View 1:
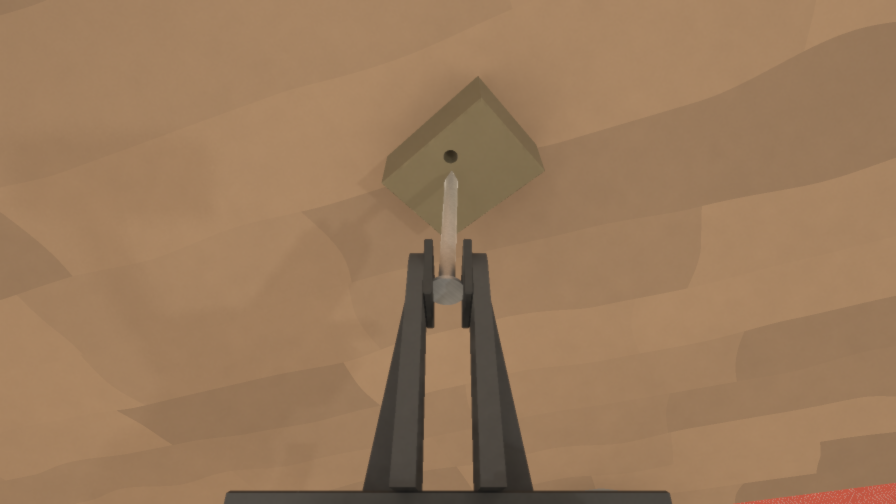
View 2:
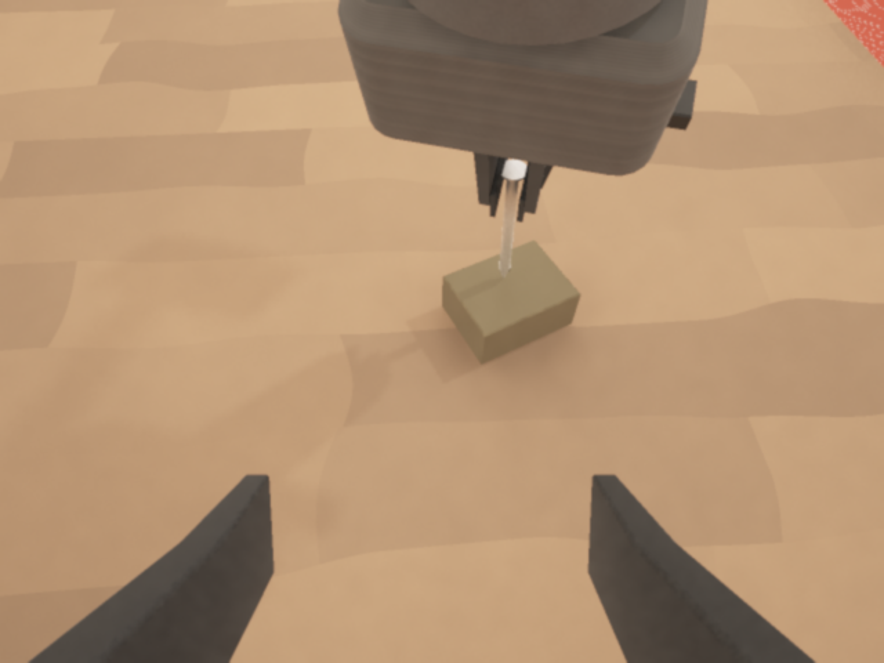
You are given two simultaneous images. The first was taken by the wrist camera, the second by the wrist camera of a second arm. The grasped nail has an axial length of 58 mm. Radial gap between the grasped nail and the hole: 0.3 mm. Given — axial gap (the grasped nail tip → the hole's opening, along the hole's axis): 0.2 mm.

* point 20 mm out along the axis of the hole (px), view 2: (509, 234)
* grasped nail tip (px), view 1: (451, 171)
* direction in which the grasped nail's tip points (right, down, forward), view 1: [0.03, -0.66, 0.75]
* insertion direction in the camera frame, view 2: [-0.01, 0.58, 0.82]
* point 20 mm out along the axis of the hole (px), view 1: (450, 187)
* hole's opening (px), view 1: (450, 156)
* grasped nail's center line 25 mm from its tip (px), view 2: (507, 236)
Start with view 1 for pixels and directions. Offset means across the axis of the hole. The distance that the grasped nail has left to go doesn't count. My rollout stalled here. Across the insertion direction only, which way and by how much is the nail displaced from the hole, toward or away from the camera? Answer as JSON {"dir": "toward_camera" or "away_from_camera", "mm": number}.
{"dir": "away_from_camera", "mm": 5.7}
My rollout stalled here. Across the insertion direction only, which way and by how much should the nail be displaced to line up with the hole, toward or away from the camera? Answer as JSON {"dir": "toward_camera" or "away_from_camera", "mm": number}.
{"dir": "toward_camera", "mm": 5.7}
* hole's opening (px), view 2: (505, 267)
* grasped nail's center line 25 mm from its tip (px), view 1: (449, 214)
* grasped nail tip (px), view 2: (503, 277)
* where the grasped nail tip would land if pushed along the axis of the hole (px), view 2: (503, 277)
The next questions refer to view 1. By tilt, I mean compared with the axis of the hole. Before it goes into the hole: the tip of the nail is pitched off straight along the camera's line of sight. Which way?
Toward the lens
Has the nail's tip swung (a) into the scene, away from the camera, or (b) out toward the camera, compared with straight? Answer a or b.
b
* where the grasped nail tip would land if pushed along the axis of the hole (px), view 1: (451, 171)
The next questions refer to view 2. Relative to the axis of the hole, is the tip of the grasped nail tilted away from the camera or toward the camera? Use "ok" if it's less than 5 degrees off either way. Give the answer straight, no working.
ok
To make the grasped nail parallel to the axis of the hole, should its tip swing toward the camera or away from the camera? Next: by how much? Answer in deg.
toward, 1.8 degrees
